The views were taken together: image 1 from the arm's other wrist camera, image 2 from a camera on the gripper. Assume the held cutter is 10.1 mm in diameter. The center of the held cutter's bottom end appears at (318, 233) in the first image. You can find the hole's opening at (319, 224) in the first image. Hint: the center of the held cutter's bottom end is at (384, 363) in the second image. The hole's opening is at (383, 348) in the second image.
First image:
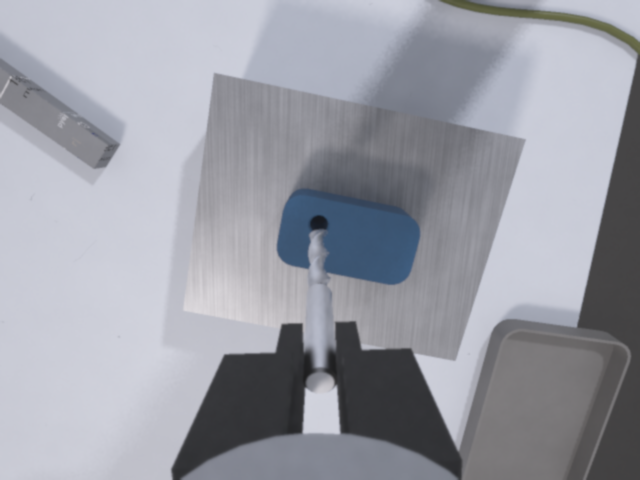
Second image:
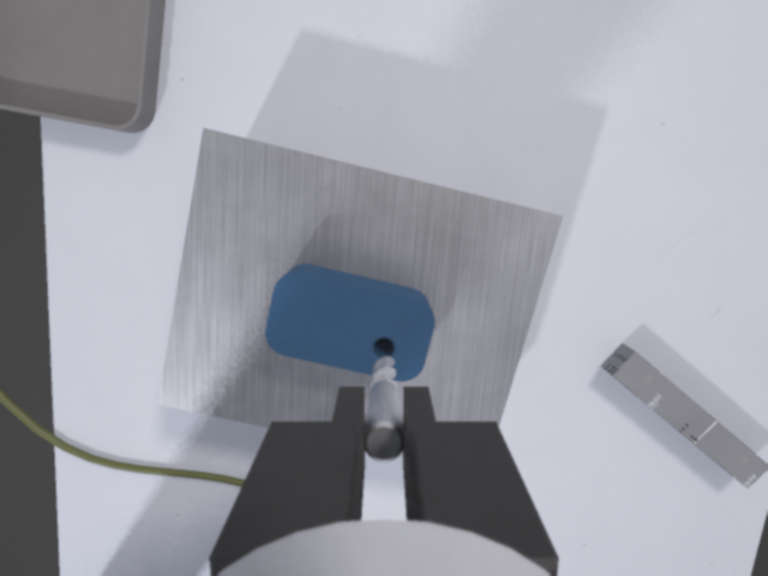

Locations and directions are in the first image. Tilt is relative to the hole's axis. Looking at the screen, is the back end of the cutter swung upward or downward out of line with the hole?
downward

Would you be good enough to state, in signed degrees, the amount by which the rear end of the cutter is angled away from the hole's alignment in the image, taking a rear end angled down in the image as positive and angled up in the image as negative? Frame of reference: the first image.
+10°
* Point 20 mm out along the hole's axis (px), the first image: (318, 232)
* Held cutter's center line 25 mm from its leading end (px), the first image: (318, 254)
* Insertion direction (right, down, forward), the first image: [0.00, -0.25, 0.97]
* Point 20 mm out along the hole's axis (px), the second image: (383, 362)
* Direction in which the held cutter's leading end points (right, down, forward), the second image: [0.00, -0.02, 1.00]
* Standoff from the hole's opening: 22.4 mm
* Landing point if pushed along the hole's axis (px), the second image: (383, 348)
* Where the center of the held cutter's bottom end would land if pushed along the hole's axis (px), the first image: (318, 224)

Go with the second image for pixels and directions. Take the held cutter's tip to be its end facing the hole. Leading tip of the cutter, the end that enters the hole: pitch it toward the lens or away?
Toward the lens

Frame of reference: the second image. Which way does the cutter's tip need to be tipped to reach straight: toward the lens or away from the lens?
Toward the lens, by 10°.
